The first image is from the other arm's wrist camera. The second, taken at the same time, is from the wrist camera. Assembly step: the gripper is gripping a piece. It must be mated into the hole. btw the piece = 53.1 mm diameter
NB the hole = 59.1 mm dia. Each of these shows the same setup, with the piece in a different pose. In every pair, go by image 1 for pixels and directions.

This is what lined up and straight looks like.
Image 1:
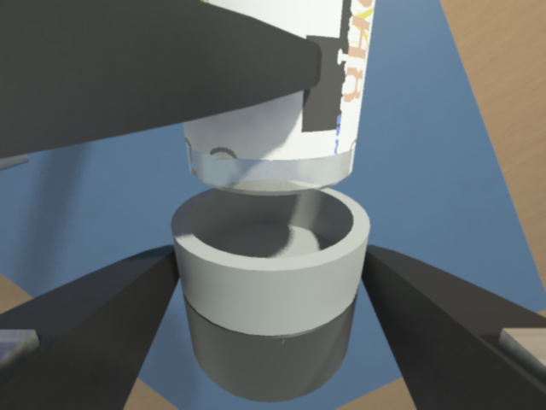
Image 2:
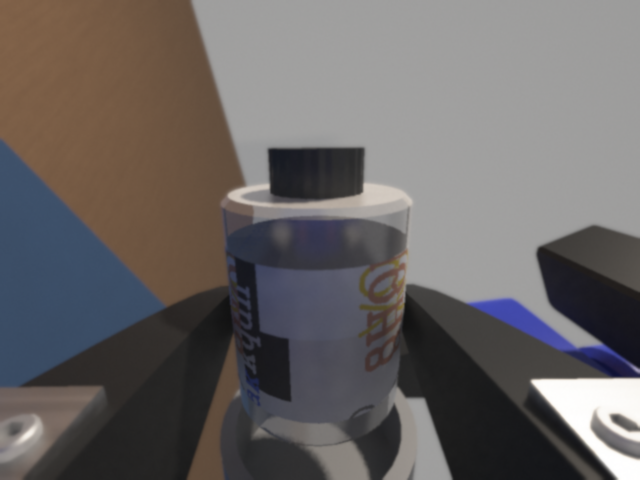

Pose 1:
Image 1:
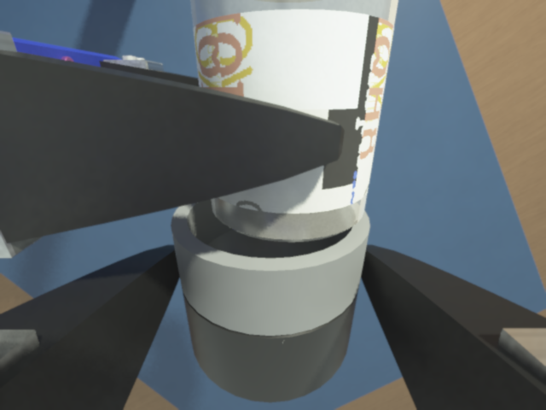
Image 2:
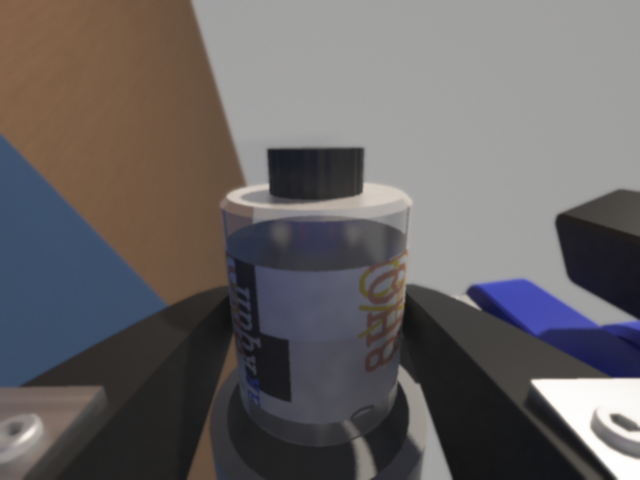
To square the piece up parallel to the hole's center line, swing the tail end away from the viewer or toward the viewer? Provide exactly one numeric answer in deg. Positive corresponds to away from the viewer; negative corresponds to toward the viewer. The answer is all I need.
0
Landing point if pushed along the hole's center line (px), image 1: [286, 210]
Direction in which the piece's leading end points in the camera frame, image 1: [0.00, 0.91, 0.41]

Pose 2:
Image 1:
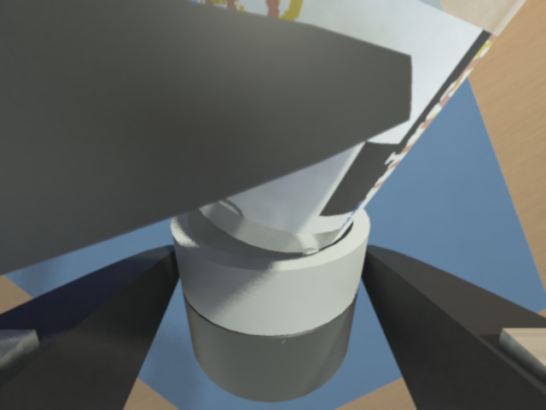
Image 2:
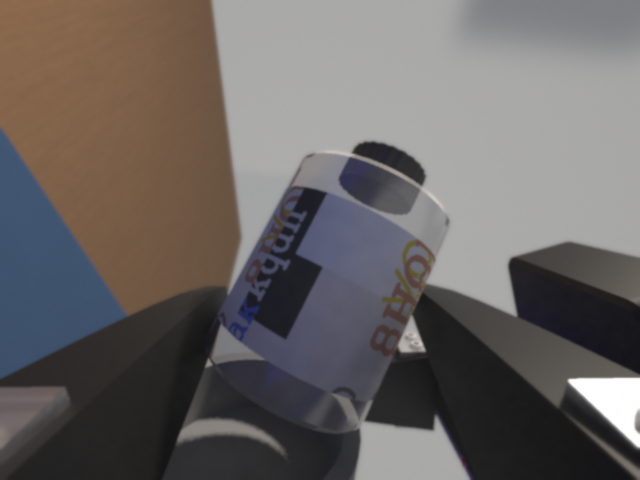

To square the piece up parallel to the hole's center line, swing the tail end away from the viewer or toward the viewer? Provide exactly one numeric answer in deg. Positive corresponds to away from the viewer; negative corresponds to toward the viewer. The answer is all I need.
21
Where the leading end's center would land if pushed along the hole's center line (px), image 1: [271, 220]
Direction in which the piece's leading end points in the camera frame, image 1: [-0.29, 0.68, 0.68]

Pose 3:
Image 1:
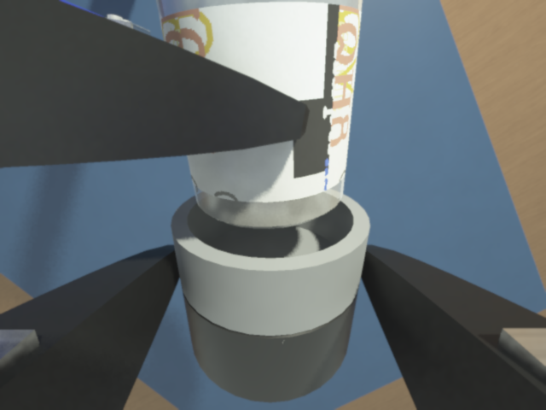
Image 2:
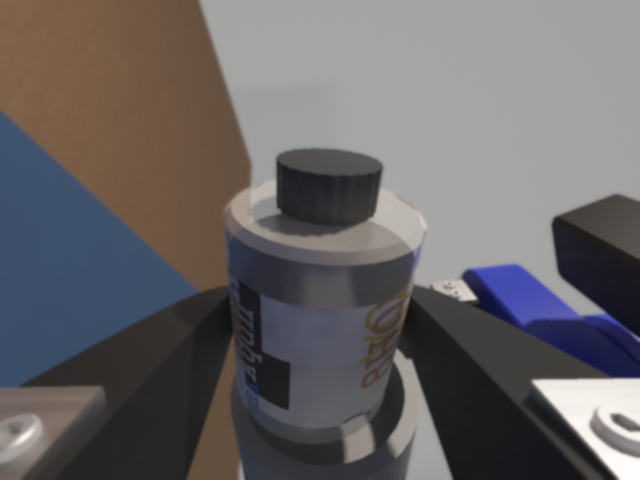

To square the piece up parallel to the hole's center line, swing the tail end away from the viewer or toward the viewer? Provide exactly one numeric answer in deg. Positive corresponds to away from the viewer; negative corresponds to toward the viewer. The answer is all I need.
4
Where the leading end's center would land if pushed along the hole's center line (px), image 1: [269, 205]
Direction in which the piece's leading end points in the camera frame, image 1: [0.04, 0.88, 0.48]

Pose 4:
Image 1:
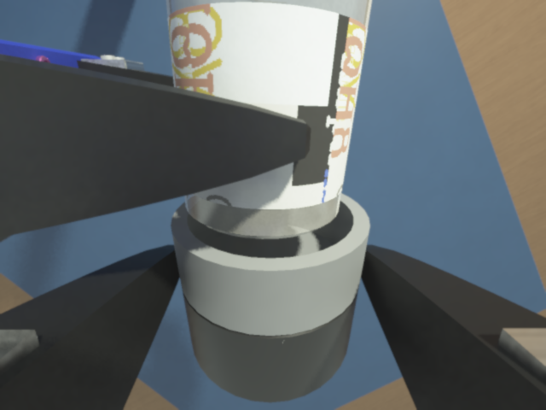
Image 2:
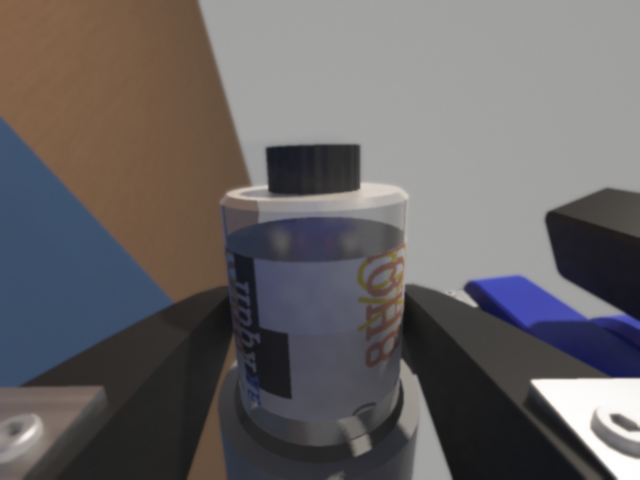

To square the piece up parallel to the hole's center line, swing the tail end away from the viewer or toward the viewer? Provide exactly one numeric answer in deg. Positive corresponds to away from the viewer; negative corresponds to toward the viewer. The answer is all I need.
-1
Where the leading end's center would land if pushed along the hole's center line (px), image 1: [263, 210]
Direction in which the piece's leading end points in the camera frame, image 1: [-0.05, 0.92, 0.40]

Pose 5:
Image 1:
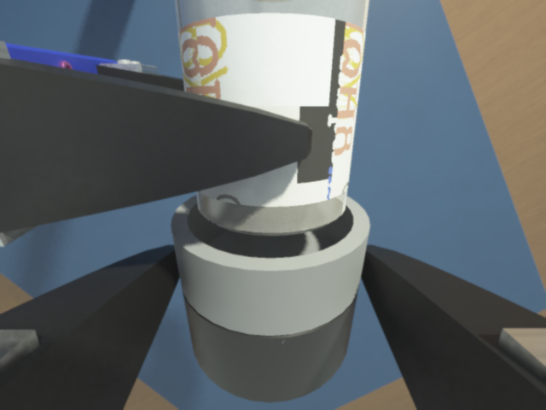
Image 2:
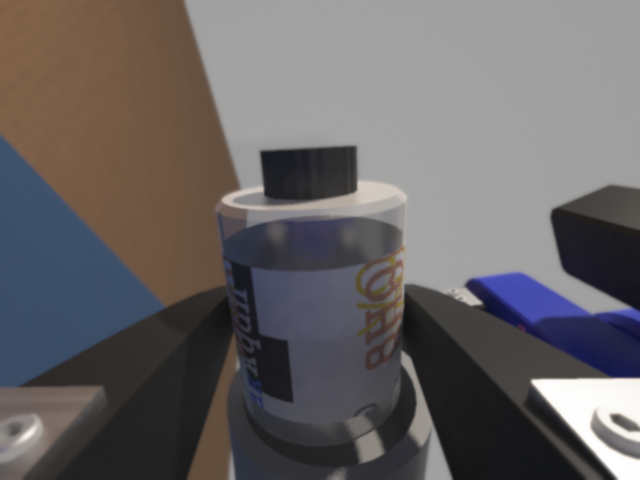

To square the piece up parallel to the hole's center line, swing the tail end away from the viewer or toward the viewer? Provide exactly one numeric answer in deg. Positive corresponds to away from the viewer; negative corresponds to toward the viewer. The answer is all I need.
-3
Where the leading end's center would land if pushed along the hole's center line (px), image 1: [271, 207]
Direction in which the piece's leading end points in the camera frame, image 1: [0.00, 0.93, 0.37]
